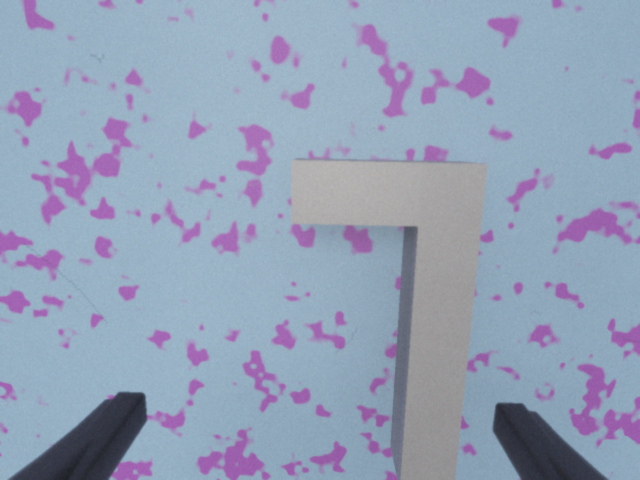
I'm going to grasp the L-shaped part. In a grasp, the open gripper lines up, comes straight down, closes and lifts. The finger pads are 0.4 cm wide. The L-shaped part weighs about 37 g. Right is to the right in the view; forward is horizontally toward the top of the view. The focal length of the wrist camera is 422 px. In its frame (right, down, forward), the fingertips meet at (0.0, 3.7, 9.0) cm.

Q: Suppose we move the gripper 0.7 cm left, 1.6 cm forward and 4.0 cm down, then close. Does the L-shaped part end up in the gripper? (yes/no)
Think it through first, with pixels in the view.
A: Open fingertips: (174, 278) and (421, 285)
Their height above the table: 0.7 cm
Way in: a finger hits the L-shaped part at (434, 310).
Answer: no
